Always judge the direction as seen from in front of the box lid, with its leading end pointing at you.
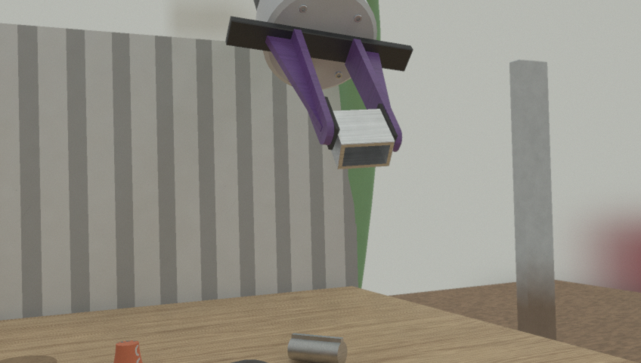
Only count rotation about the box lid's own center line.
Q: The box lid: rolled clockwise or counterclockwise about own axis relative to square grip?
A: Counterclockwise
